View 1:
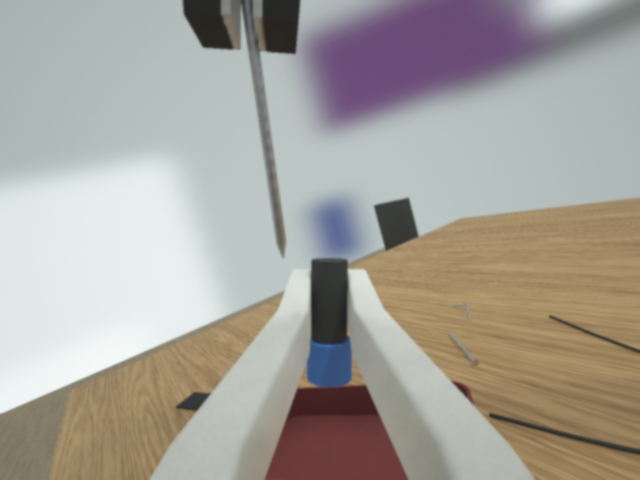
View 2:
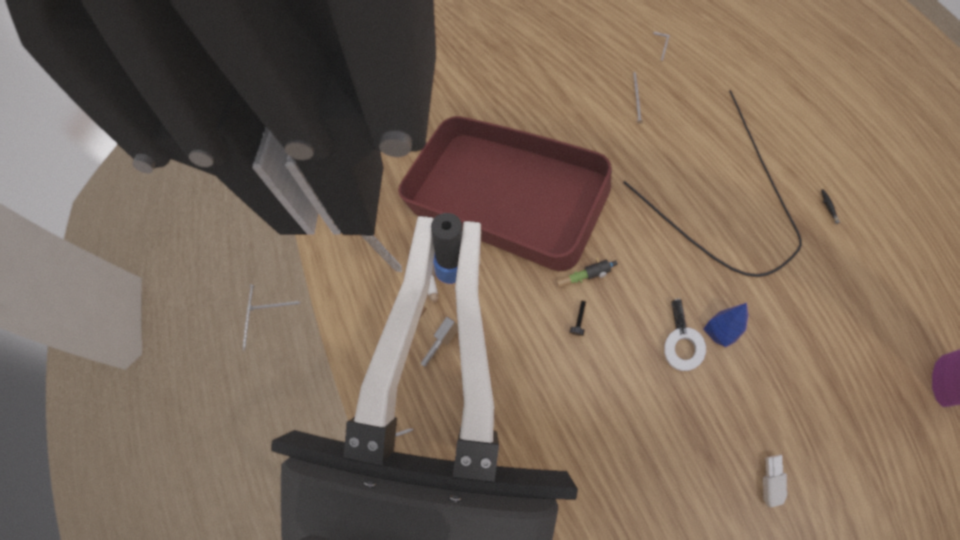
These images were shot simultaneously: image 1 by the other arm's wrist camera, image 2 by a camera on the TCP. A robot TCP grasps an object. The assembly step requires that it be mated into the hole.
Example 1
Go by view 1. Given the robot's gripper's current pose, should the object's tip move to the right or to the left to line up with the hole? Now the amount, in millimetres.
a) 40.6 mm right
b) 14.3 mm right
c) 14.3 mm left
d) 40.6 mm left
b
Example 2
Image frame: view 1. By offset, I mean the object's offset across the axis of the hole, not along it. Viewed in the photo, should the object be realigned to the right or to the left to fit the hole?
Right
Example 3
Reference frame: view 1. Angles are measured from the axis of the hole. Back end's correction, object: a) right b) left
a
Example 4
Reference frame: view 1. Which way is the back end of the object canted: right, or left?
It's canted left.
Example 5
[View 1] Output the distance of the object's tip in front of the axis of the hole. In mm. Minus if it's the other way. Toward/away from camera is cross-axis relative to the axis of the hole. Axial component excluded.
23.1
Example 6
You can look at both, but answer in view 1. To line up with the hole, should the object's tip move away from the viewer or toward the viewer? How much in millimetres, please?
Away, 23.1 mm
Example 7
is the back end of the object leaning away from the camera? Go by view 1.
no
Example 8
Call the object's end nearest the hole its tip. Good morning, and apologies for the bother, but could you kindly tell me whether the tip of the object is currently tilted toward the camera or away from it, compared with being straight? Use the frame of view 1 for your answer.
Away
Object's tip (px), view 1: x=283, y=258
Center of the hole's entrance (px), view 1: x=329, y=259
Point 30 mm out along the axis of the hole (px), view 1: x=329, y=172
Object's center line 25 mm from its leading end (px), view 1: x=270, y=167
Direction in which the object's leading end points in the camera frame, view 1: [0.12, 0.98, 0.17]
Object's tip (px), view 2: x=401, y=271
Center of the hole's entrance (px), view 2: x=446, y=225
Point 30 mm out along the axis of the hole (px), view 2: x=441, y=179
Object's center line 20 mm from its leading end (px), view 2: x=383, y=253
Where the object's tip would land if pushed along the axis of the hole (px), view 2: x=402, y=274
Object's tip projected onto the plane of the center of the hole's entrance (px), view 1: x=283, y=266
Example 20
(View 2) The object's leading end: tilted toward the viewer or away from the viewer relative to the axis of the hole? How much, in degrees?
Away, 5°
